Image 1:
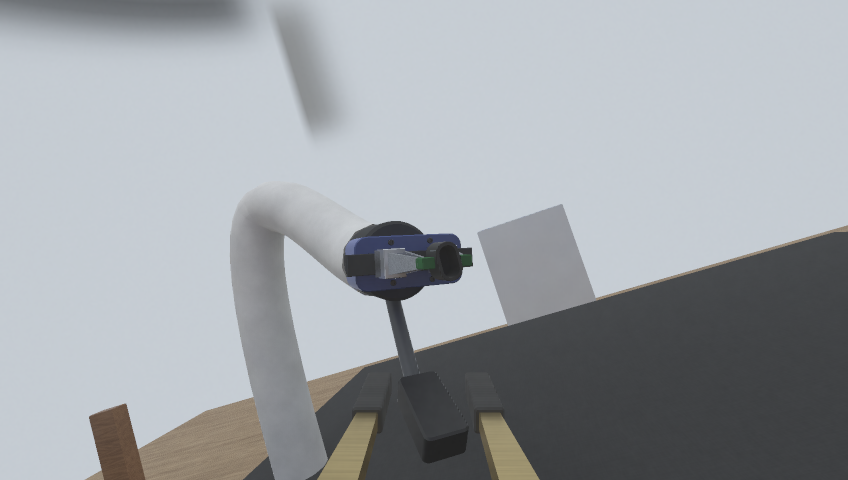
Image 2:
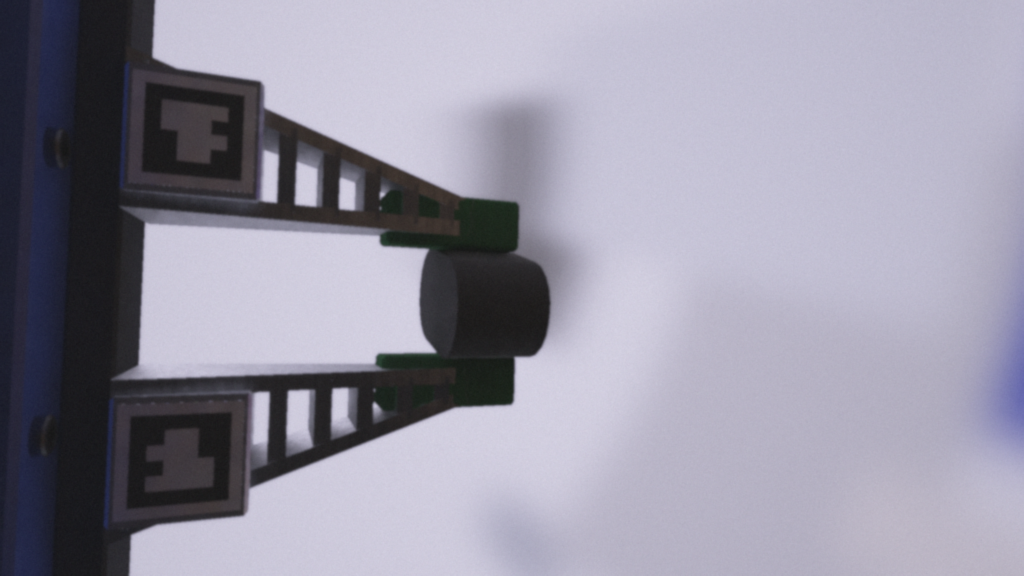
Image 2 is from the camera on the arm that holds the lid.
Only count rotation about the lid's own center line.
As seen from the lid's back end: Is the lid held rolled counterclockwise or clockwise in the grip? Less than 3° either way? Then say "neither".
Clockwise
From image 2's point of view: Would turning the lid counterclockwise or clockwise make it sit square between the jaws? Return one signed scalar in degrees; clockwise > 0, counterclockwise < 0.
-13
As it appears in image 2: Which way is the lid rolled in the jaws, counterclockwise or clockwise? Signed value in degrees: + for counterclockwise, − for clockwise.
-13
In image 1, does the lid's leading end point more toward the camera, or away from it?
Toward
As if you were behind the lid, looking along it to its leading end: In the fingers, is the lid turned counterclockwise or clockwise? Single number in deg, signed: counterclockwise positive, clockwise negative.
-13
